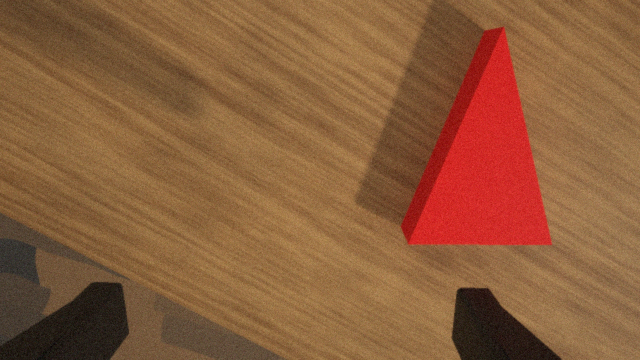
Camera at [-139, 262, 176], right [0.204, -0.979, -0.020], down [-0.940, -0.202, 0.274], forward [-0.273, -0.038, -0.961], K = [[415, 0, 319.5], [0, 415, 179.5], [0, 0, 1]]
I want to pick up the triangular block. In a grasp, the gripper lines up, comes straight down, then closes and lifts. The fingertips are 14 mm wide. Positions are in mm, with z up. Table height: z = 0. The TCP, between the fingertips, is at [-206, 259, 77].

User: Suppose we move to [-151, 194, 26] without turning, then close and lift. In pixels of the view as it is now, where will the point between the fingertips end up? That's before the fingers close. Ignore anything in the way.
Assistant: [505, 134]

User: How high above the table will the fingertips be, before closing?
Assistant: 26 mm

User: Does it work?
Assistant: No

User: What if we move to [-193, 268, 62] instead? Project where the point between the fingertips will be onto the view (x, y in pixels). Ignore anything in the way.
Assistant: [271, 241]

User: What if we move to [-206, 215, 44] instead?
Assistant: [417, 281]

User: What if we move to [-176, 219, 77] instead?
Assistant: [461, 241]
